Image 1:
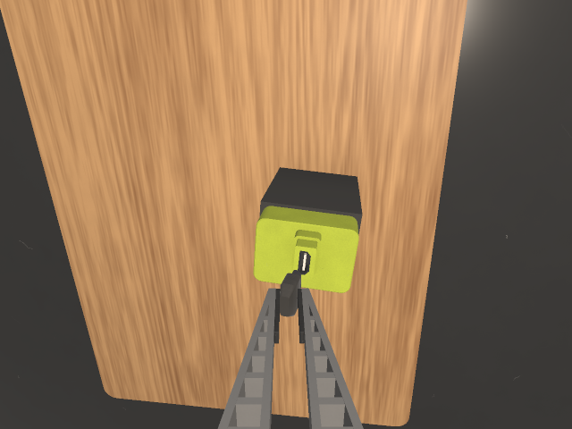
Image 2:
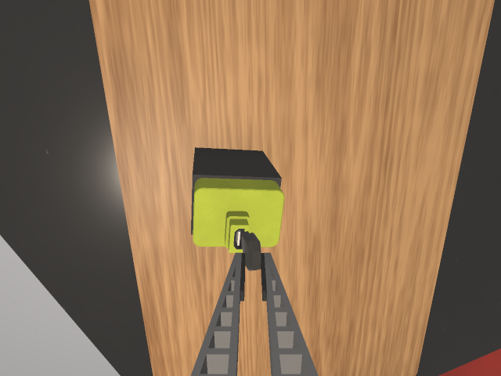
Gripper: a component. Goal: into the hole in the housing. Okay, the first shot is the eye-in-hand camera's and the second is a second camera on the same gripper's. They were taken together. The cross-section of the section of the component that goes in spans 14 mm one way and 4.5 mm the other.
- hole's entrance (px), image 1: [304, 263]
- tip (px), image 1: [297, 280]
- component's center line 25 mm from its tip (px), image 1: [285, 305]
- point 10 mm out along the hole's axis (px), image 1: [302, 271]
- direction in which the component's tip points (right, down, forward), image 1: [0.29, -0.38, 0.88]
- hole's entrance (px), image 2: [238, 239]
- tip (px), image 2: [244, 240]
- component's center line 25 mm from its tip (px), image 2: [256, 259]
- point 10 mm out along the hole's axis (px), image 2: [240, 246]
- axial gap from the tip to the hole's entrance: 11.6 mm
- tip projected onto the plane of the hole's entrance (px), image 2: [242, 232]
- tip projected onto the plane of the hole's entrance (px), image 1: [299, 270]
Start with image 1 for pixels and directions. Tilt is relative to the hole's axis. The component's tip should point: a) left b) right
a
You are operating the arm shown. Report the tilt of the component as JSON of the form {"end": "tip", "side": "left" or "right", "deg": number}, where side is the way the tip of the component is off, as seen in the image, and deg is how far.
{"end": "tip", "side": "right", "deg": 9}
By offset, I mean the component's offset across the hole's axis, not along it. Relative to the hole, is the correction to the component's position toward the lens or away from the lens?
Toward the lens
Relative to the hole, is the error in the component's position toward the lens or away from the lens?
Away from the lens
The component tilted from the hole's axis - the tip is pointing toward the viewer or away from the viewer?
toward
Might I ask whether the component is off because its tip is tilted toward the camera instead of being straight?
Yes
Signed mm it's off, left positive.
2.0 mm
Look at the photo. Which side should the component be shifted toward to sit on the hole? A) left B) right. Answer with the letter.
B
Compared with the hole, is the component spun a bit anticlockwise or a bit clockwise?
anticlockwise
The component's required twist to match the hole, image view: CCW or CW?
CW
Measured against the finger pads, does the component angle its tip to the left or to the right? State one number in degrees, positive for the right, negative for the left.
17
